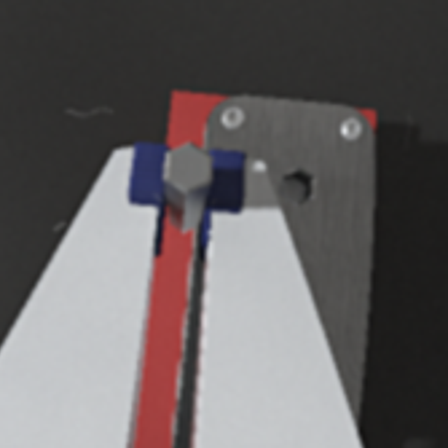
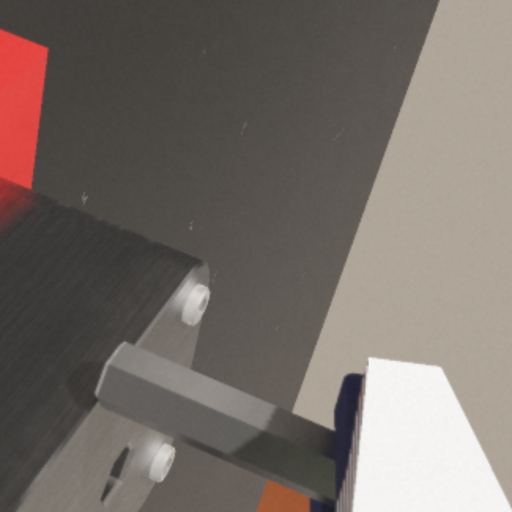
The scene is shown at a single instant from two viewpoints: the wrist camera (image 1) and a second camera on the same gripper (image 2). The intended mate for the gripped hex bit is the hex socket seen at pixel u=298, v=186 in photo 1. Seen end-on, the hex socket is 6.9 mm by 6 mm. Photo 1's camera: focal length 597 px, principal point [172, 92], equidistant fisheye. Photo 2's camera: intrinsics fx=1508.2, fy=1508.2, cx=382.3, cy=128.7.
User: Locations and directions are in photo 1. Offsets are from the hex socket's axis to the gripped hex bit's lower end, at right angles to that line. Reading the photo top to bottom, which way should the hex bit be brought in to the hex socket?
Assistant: Toward the top

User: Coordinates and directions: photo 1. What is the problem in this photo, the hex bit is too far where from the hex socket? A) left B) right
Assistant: A
